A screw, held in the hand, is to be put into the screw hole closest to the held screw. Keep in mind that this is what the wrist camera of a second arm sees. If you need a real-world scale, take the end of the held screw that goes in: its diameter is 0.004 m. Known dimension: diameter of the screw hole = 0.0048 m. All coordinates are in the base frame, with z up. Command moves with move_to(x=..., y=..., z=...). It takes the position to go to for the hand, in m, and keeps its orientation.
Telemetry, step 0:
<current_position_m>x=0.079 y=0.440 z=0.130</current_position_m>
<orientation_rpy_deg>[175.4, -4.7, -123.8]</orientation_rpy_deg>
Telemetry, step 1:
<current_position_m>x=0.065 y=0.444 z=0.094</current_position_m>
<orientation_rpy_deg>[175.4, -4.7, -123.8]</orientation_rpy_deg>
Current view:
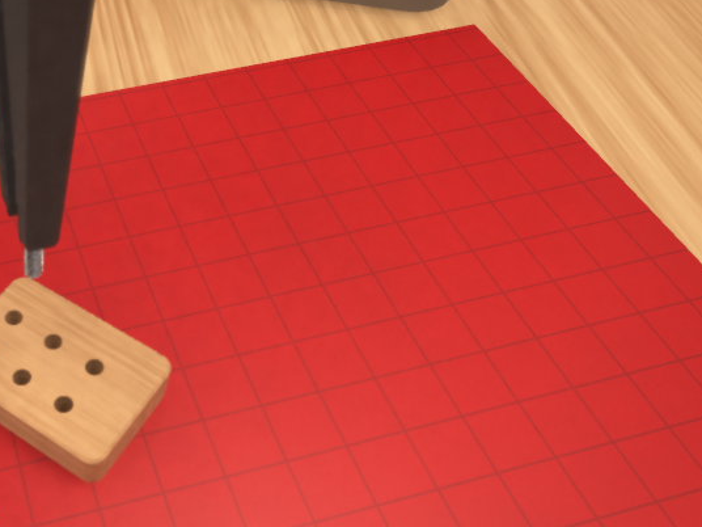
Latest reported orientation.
[175.4, -4.7, -123.8]
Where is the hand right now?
x=0.065 y=0.444 z=0.094
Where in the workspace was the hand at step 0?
x=0.079 y=0.440 z=0.130
